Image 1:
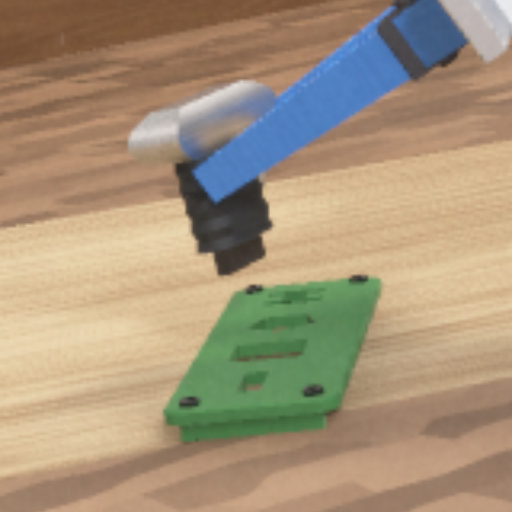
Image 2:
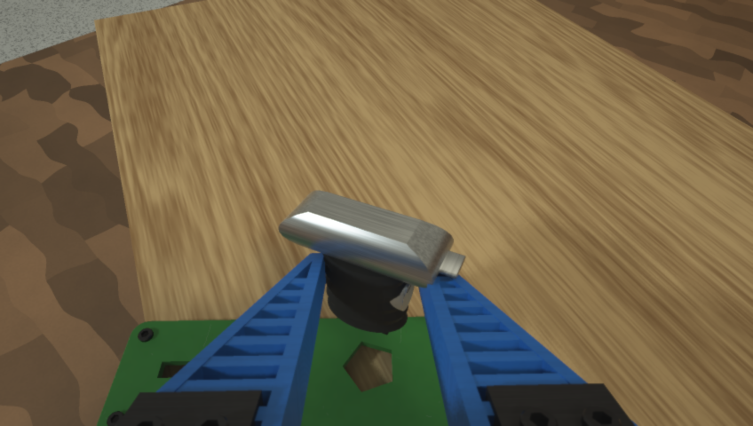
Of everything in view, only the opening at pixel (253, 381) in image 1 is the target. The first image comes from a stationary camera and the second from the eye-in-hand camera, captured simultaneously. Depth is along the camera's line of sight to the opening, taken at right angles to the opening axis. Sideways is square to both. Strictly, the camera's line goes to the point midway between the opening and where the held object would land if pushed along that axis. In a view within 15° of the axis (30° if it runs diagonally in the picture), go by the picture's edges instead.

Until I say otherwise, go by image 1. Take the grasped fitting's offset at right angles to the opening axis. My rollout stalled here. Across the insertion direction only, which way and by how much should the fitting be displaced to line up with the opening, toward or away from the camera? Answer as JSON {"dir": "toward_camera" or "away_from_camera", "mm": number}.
{"dir": "toward_camera", "mm": 55.8}
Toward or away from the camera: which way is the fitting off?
Away from the camera
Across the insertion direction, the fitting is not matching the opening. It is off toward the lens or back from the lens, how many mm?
Back from the lens, 55.8 mm.
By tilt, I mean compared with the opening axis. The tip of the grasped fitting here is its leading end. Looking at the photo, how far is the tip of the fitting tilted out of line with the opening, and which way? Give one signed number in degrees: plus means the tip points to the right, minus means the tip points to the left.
8°
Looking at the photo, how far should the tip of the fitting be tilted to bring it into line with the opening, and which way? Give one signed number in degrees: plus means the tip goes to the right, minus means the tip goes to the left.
-8°
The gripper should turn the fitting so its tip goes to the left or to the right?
So the tip goes to the left.
